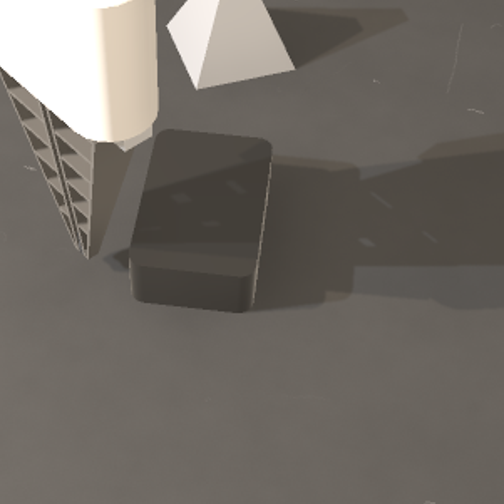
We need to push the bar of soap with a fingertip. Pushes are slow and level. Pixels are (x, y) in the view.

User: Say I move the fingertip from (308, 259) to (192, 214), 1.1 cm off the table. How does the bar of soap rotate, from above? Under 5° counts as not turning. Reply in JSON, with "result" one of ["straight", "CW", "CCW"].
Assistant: {"result": "straight"}
